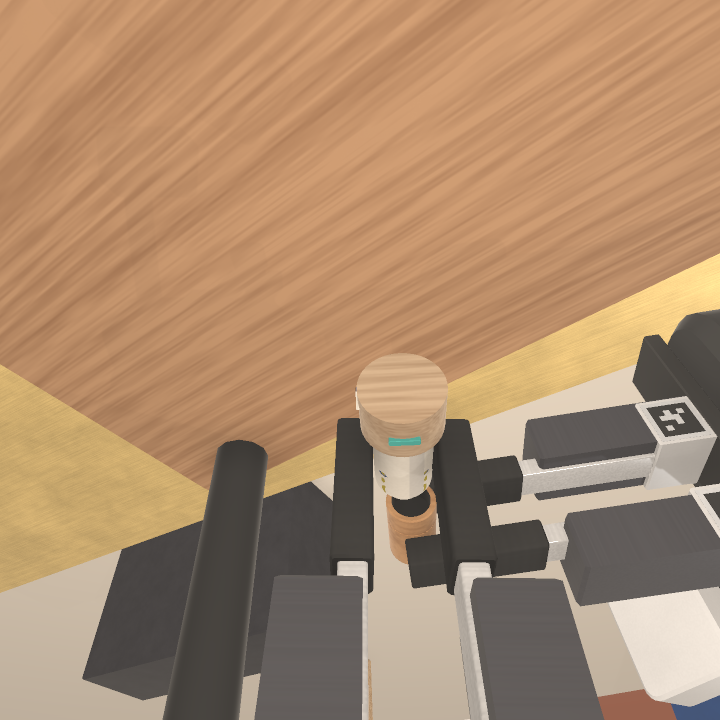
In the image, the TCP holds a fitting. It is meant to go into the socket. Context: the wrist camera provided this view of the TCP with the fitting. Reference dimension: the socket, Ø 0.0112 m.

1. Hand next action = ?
Swing the fitting's back end 6.1° away from the camera, pivoting on its tip. Shift the fitting 1.8 mm right and 0.8 mm away from the camera. Then guide it straight in.
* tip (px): (403, 484)
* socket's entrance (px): (410, 499)
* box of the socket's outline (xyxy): [391, 483, 430, 516]
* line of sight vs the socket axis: 34.2°
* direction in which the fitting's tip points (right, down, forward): [0.07, 0.68, 0.73]
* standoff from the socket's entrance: 8.6 mm
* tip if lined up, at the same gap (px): (410, 481)
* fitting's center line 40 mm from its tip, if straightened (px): (397, 378)
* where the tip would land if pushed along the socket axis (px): (404, 502)
